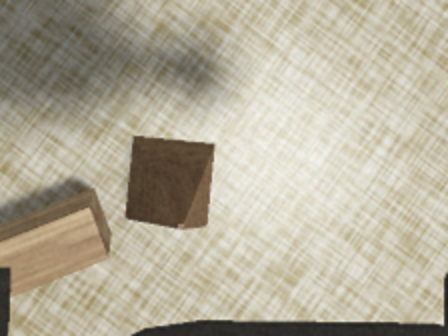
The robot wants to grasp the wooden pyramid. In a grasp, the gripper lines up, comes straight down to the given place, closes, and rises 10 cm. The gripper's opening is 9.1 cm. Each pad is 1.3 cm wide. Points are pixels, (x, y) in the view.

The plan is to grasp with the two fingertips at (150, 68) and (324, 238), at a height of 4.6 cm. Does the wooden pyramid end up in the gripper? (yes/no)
no
